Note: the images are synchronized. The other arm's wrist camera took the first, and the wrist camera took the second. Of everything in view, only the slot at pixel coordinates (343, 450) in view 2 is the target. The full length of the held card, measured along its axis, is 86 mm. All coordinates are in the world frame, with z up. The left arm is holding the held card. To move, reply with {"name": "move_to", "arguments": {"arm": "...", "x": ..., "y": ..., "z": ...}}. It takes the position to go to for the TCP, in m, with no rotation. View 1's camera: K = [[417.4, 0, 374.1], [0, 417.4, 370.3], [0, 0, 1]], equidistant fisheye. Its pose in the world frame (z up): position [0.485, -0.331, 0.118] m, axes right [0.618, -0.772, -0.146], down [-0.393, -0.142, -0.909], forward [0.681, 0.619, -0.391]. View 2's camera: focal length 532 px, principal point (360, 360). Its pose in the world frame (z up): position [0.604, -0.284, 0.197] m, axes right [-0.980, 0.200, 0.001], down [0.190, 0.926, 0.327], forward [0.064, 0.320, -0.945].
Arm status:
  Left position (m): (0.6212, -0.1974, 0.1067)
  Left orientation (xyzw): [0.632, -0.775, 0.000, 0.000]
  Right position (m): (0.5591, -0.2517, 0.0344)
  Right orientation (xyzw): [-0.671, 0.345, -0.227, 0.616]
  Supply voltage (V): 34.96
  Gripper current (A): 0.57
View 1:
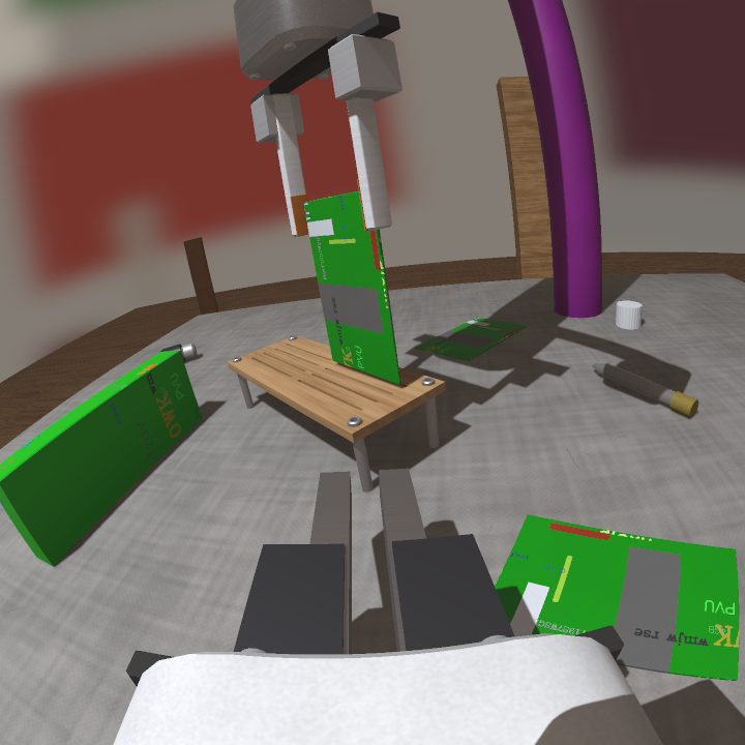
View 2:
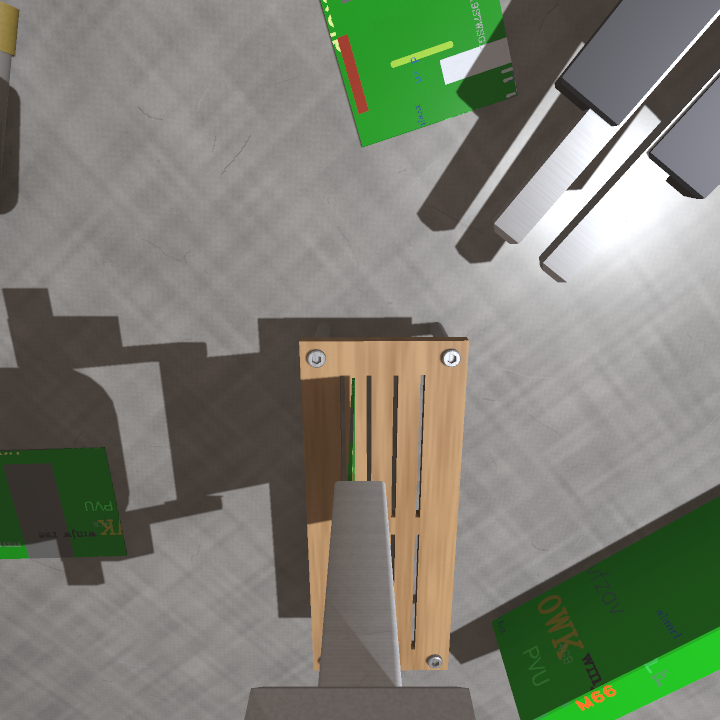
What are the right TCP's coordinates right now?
(0.5591, -0.2517, 0.0344)

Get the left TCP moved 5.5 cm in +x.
{"name": "move_to", "arguments": {"arm": "left", "x": 0.6762, "y": -0.1974, "z": 0.1067}}
